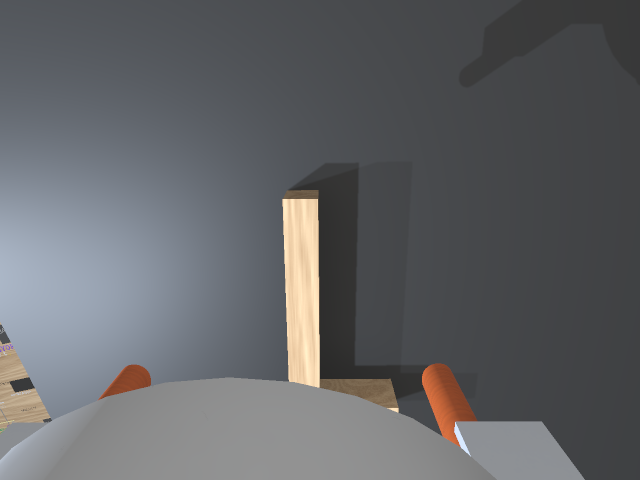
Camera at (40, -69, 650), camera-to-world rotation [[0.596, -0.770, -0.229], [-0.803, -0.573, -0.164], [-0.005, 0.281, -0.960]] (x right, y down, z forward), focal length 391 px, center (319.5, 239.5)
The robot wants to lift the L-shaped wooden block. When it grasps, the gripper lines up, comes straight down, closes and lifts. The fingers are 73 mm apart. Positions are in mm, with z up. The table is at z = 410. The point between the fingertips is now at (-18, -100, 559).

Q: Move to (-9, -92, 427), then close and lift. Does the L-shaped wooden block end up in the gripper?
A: Yes.
